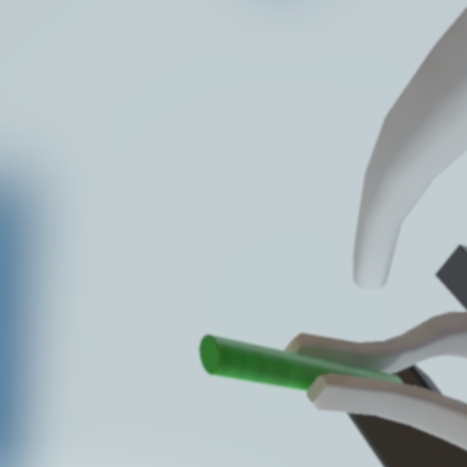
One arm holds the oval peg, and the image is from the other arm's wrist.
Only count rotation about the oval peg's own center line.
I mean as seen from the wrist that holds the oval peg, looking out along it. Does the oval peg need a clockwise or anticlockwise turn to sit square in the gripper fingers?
clockwise
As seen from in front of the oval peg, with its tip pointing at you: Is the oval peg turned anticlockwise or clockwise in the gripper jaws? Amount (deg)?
17 degrees clockwise
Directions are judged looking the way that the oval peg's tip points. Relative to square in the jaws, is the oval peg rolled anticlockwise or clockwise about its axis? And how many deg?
17 degrees anticlockwise
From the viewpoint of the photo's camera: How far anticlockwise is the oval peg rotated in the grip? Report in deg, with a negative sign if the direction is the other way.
-17
